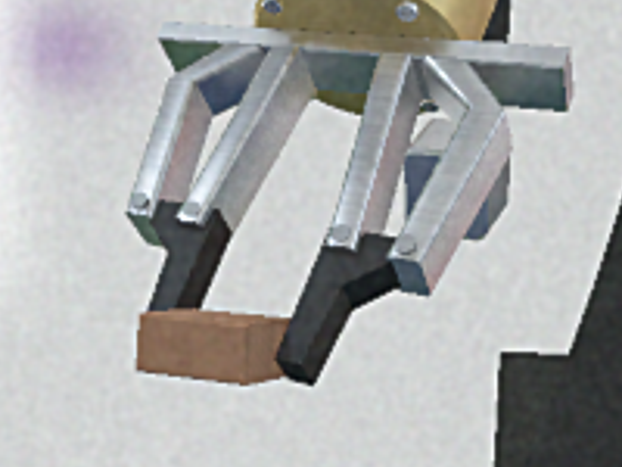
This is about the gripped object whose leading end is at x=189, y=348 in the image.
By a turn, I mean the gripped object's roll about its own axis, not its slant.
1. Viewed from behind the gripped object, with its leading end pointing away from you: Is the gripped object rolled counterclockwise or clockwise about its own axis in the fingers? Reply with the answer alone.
Clockwise
